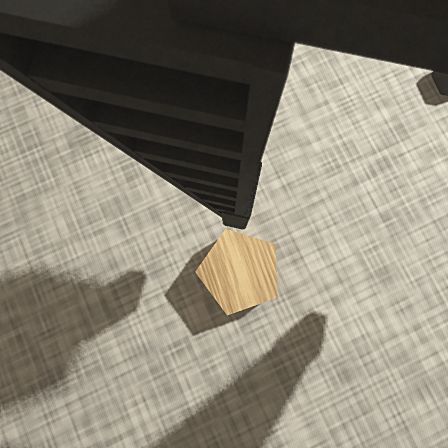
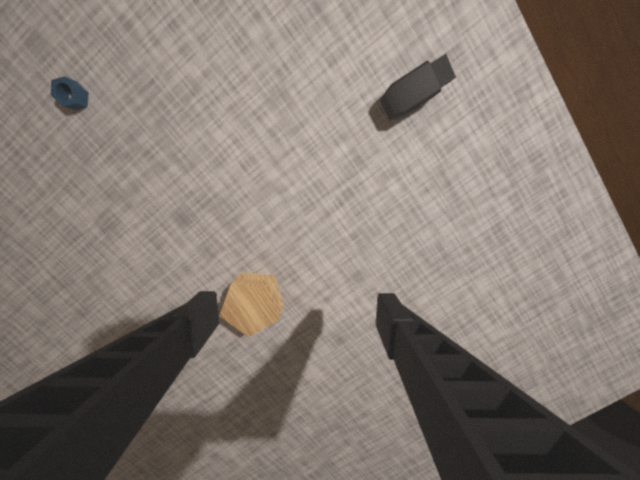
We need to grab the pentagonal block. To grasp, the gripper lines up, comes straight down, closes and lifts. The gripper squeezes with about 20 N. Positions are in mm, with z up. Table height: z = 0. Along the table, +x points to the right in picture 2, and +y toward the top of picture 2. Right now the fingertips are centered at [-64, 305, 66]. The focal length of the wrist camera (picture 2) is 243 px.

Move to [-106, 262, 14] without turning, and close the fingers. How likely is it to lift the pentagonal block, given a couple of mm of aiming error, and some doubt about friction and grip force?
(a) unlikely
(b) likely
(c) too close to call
c
